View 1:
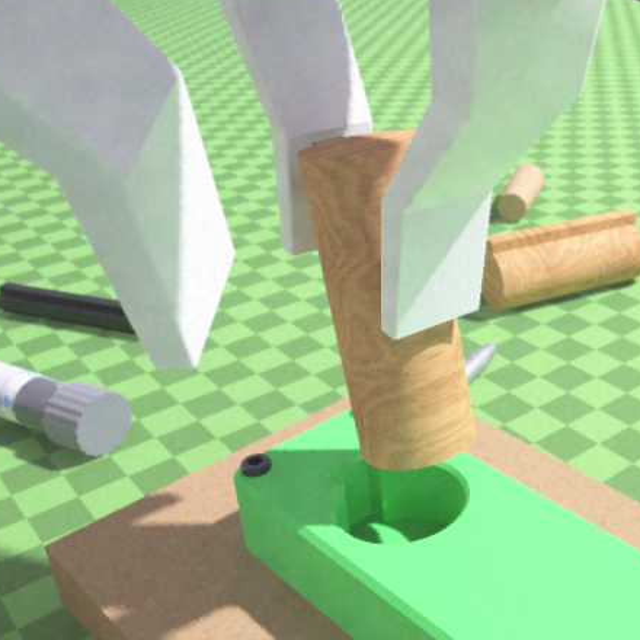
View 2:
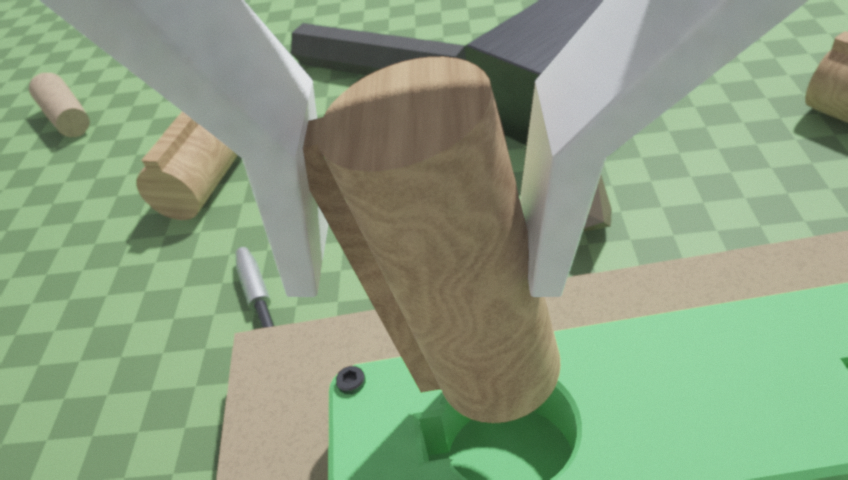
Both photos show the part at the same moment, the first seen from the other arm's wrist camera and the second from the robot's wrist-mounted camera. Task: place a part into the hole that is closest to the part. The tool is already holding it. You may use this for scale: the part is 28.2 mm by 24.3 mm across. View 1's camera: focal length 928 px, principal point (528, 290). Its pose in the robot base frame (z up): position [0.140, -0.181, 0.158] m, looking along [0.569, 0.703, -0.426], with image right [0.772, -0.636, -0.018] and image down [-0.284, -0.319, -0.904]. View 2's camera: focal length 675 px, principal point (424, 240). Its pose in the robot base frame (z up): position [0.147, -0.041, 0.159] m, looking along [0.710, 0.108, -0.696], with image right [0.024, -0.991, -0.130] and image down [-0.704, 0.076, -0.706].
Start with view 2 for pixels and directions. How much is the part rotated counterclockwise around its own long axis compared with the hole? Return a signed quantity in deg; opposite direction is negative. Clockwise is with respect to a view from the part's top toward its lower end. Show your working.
Across its lower end, its midline runs from (429, 377) to (570, 354)
Matched to the hole, that would run from (430, 384) to (568, 348)
So it's rolled about 6° clockwise
Answer: -6
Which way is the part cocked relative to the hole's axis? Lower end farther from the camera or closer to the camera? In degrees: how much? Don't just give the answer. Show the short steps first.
If it were straight, the part would be seen about 35° from end-on
It's seen about 35° from end-on
Its top leans 35 - 35 = 0°
Answer: 0°
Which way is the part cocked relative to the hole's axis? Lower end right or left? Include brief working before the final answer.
Lower end at (498, 366)
50 mm back along its center line: (428, 180)
If it were straight, that would be at (480, 168)
The difference has a component of 52.5 px left
At about 6.85 px/mm, that's 52.5 / 6.85 = 7.7 mm
Its top leans asin(7.7 / 50) = 9° that way, so its lower end points right
Answer: Right
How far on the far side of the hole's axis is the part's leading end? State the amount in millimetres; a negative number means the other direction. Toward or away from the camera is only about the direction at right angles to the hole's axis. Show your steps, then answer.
View 2: lower end at (498, 366), hole at (506, 423)
View 1: lower end at (418, 440), hole at (399, 496)
Let g be the gap along the axis, d the offset away from view 2's camera, and s the offset to the right in view 2
s ≈ -0.7 mm
In view 2 it looks 10.9 mm out along the axis: 0.5 g + 0.87 d = 10.9
In view 1 it looks 11.1 mm out along the axis: 0.8 g + 0.3 d - 0.52 s = 11.1
Solving: g = 11.1 mm, d = 6.1 mm
Answer: 6.1
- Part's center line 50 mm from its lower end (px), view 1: (374, 209)
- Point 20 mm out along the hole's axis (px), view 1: (391, 416)
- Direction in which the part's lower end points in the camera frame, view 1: [0.13, 0.94, 0.32]
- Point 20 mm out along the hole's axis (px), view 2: (502, 366)
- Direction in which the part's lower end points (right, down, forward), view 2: [0.28, 0.67, 0.68]
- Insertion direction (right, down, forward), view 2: [0.13, 0.71, 0.70]
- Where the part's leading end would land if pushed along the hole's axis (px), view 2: (501, 397)
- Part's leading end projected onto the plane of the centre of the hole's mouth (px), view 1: (421, 483)
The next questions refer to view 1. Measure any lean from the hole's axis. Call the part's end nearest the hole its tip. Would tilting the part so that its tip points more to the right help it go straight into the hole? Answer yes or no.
no
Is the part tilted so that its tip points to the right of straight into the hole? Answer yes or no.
yes
